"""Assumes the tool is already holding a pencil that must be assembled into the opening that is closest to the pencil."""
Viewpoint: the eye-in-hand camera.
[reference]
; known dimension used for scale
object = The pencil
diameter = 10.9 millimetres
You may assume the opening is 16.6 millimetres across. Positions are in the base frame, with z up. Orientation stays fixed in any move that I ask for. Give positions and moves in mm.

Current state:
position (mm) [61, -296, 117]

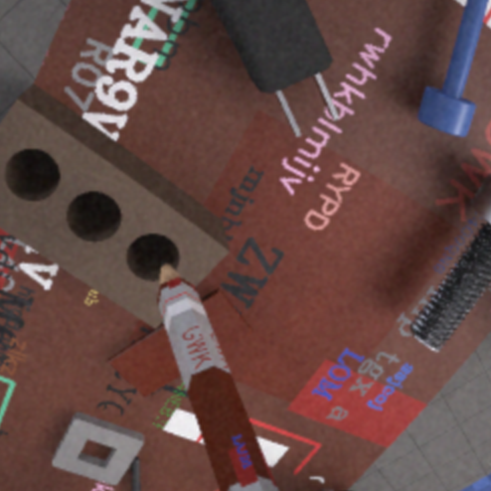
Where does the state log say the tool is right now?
[61, -296, 117]

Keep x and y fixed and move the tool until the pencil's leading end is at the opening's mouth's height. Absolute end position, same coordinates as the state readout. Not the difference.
[61, -296, 106]

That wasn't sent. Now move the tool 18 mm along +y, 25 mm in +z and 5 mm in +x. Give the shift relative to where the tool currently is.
[5, 18, 25]
